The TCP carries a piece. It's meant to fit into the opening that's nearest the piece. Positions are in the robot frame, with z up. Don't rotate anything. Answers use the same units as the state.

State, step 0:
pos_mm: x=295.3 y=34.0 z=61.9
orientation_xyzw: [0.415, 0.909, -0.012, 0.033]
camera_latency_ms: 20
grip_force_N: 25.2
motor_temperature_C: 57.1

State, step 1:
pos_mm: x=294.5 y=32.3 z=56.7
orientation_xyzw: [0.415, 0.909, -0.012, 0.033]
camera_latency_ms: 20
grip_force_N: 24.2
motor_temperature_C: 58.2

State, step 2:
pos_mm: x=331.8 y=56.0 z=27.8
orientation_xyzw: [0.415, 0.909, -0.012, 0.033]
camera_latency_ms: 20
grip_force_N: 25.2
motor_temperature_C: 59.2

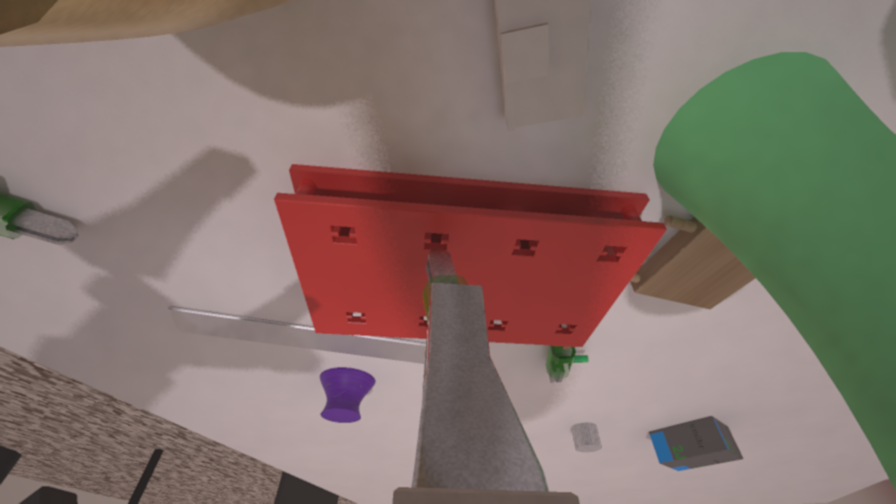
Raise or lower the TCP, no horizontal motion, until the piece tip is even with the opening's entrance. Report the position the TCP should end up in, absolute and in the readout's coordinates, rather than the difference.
x=331.8 y=56.0 z=22.7
